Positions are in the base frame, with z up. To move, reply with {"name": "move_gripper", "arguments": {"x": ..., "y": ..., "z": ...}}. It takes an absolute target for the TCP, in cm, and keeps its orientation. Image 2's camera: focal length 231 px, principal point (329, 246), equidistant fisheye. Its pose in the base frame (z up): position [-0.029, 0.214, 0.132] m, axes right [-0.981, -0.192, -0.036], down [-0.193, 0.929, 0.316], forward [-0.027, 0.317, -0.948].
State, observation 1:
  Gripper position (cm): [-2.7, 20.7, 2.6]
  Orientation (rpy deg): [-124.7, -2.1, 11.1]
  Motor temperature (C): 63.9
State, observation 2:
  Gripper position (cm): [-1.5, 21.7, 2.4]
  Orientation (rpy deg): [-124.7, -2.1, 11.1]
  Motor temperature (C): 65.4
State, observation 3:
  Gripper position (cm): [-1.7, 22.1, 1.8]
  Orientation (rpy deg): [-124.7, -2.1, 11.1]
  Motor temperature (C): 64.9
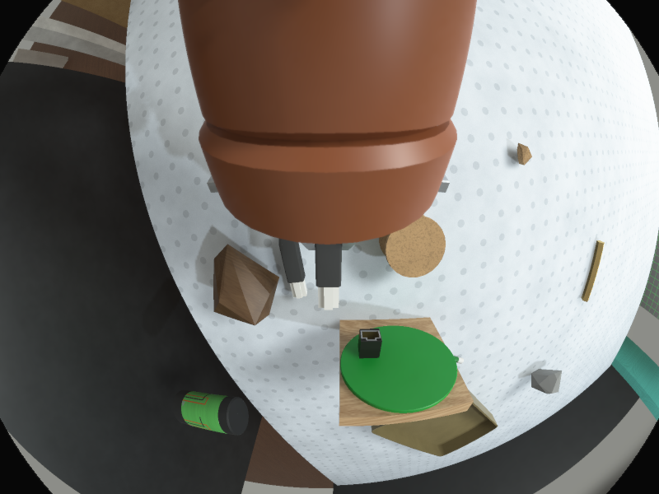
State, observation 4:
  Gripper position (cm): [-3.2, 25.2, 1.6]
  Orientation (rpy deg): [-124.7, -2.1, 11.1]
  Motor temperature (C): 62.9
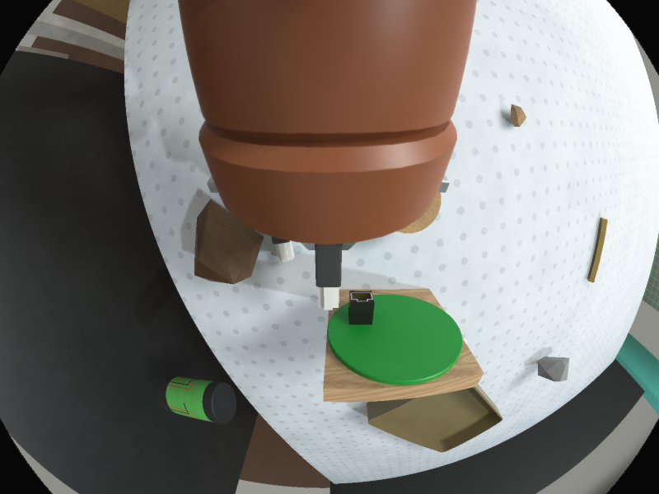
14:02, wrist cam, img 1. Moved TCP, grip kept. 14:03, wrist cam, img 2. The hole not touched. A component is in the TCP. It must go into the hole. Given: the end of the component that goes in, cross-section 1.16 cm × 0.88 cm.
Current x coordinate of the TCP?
-3.2
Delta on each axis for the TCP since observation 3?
[-1.5, 3.1, -0.2]
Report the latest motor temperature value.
62.9 C
